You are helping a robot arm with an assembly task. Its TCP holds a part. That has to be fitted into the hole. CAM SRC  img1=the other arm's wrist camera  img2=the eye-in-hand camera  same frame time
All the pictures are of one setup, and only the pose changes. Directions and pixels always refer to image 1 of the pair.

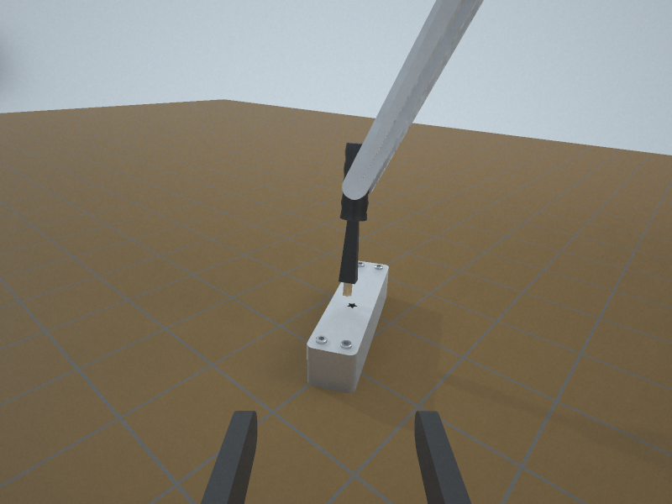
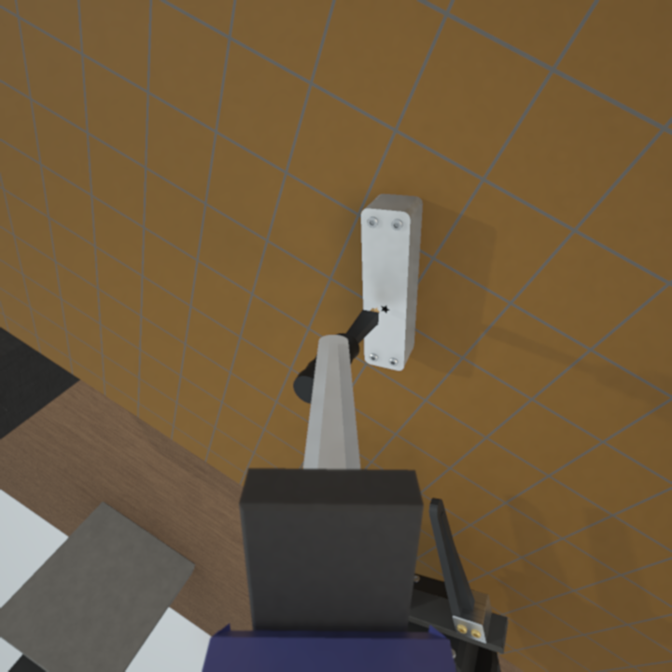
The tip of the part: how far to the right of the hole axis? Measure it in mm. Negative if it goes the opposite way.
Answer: -3
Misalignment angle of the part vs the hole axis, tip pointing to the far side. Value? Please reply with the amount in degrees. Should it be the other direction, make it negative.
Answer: -8
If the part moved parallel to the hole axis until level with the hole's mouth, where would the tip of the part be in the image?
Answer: (346, 303)
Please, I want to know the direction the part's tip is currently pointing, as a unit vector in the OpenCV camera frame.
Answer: [-0.07, 0.96, 0.29]
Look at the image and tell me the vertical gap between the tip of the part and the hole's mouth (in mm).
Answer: 4 mm

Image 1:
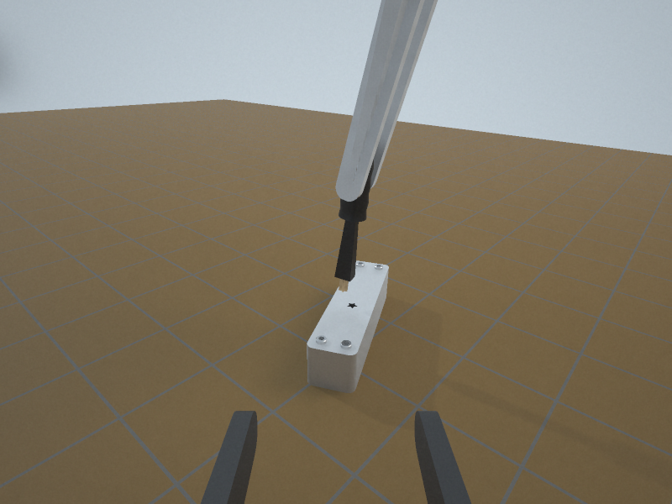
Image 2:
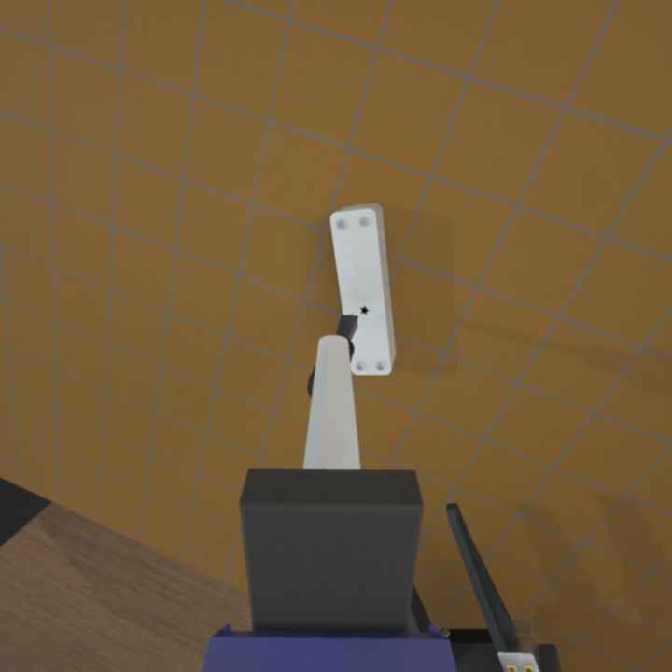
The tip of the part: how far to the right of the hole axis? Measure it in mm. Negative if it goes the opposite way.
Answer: -5
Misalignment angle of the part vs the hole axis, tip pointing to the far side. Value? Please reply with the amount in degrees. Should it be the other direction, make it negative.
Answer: 1
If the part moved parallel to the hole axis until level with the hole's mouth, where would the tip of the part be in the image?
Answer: (342, 303)
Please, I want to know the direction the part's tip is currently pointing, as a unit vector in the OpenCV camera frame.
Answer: [-0.10, 0.89, 0.44]
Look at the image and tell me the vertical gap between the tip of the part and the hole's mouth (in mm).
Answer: 7 mm

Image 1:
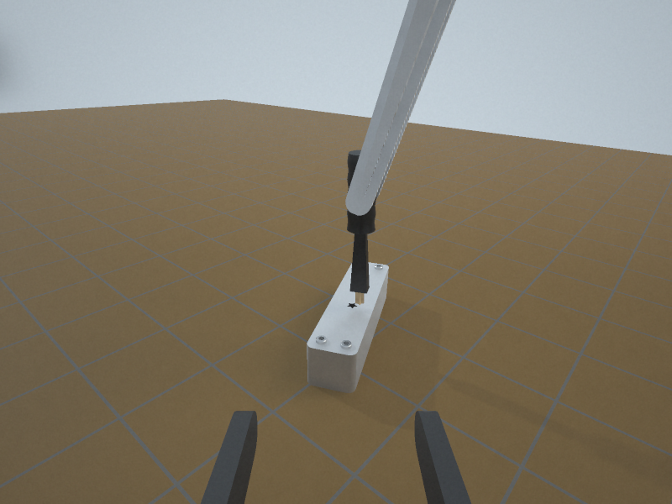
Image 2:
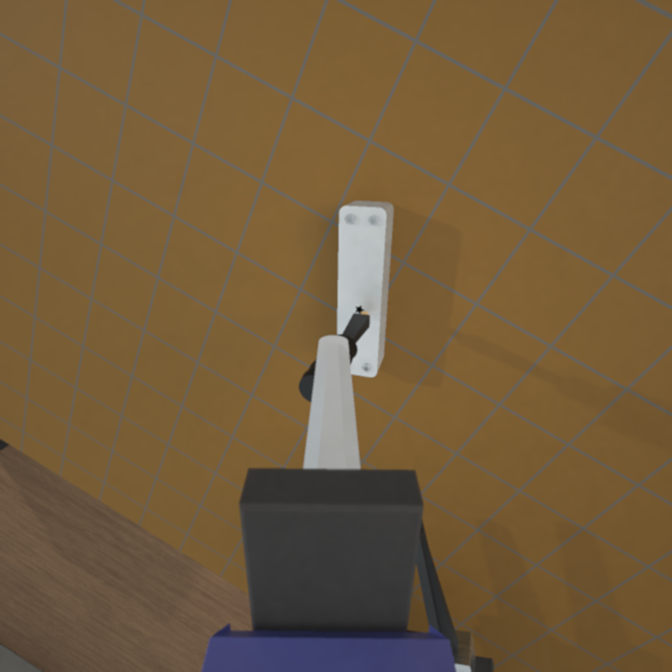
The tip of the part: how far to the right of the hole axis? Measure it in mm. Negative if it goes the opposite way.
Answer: 3
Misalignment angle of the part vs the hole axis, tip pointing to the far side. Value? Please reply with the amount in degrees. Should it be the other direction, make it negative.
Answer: 0
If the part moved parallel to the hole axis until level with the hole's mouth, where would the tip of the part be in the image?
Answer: (359, 307)
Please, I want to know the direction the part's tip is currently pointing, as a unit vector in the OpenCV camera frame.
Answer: [0.01, 0.90, 0.43]
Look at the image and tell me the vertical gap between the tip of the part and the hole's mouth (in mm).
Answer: 3 mm
